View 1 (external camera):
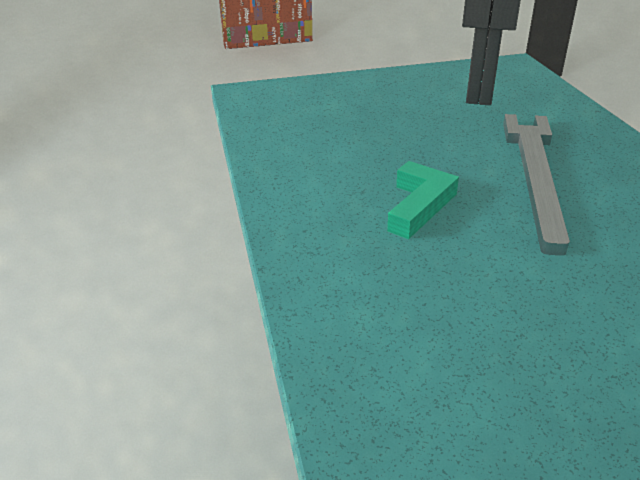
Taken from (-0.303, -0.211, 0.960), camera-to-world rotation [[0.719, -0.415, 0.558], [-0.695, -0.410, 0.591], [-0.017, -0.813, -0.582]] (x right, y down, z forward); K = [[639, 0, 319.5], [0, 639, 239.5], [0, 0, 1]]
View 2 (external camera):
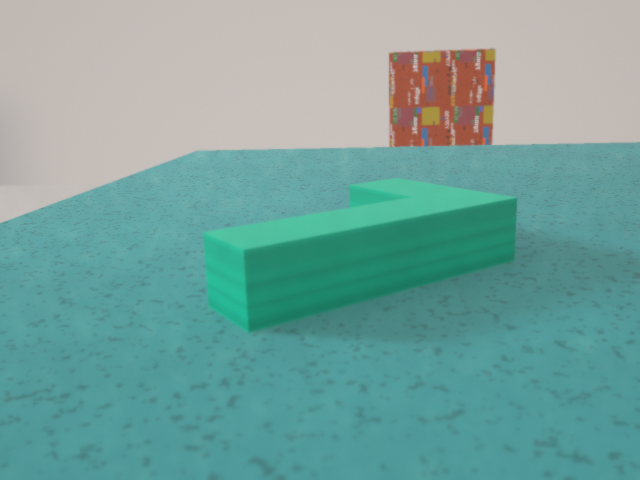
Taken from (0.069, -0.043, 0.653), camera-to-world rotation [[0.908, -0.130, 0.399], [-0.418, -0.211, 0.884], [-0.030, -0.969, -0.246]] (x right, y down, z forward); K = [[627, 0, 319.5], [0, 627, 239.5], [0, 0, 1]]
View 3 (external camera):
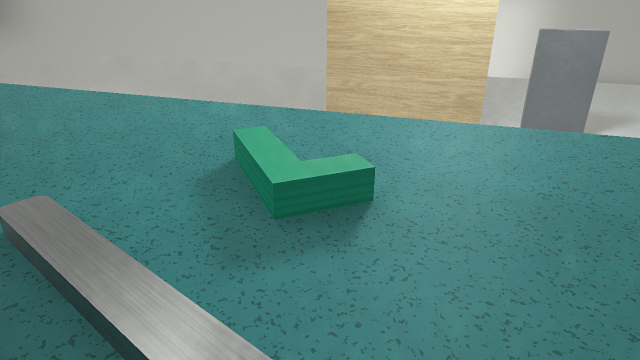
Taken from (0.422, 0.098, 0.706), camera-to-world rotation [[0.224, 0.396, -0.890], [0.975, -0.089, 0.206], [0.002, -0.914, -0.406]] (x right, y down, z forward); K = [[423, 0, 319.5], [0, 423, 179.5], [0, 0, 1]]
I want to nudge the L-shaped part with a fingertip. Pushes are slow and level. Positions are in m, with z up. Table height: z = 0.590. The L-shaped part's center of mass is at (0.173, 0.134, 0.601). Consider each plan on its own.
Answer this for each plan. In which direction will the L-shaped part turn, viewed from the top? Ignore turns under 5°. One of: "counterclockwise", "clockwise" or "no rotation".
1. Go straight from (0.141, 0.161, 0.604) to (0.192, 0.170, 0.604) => clockwise
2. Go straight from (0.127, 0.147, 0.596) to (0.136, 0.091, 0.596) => counterclockwise
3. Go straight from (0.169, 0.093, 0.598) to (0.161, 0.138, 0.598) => clockwise
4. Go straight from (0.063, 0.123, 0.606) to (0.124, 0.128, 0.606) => no rotation
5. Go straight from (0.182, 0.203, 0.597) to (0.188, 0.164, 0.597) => clockwise
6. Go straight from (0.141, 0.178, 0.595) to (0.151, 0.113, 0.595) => counterclockwise
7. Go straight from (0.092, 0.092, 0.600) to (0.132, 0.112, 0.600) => no rotation
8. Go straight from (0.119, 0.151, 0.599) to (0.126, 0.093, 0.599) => counterclockwise
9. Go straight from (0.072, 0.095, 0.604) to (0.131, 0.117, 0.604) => no rotation
